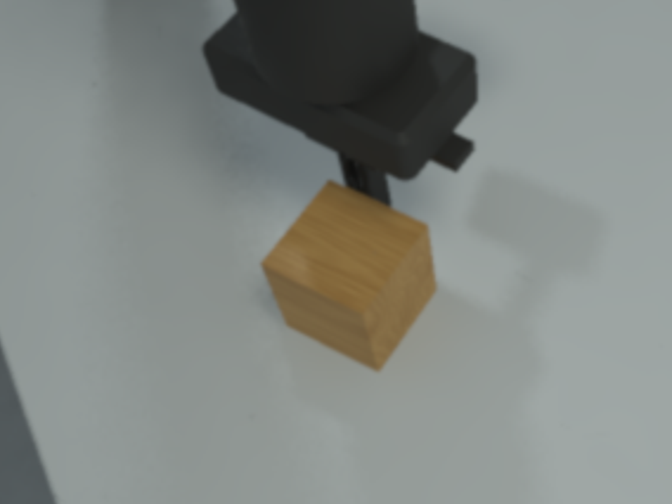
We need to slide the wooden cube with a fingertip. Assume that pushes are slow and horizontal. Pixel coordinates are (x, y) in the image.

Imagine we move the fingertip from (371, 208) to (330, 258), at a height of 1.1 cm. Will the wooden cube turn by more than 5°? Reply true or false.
true

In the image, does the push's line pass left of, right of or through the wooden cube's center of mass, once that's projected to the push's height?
Left of it

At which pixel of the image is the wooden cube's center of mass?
(354, 277)

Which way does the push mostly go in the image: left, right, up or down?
down
